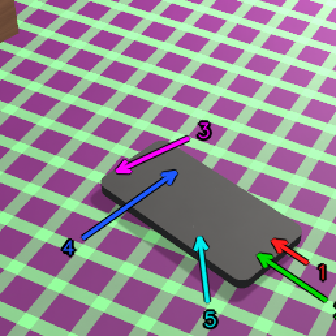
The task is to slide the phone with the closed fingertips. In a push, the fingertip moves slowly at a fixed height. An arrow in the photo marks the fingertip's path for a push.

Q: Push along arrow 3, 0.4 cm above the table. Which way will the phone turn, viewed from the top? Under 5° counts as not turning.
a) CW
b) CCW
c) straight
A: b
